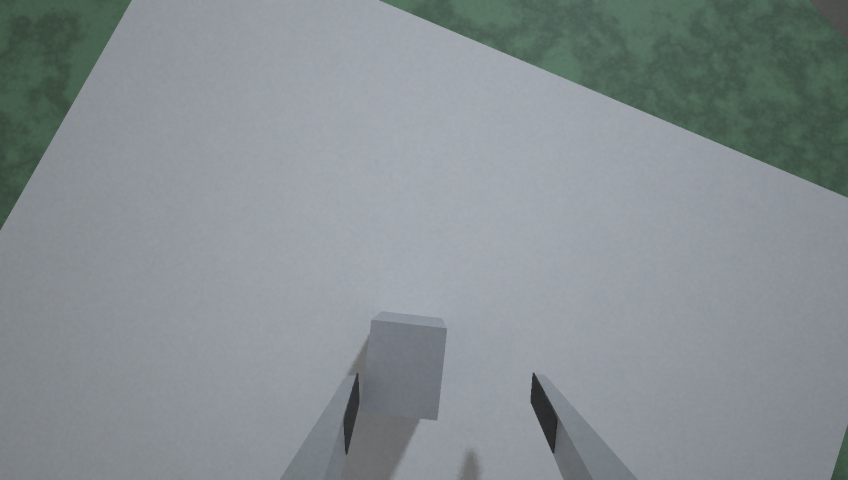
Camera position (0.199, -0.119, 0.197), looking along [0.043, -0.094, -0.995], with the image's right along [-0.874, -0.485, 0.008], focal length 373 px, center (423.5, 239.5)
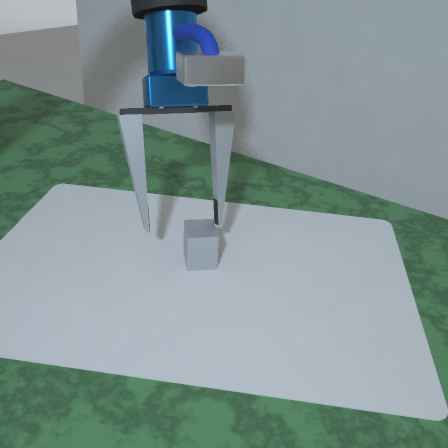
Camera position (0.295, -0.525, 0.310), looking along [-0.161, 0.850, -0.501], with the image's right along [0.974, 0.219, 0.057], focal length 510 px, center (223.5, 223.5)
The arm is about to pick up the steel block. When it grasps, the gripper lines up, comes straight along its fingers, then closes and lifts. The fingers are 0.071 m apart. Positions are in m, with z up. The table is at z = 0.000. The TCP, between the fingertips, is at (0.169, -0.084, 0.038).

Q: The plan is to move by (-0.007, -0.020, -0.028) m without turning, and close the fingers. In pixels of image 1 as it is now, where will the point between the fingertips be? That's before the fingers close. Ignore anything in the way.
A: (474, 340)

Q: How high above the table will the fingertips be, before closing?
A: 0.010 m

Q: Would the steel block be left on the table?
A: Yes.

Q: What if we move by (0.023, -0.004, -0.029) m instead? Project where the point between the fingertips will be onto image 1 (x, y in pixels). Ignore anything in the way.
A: (403, 339)
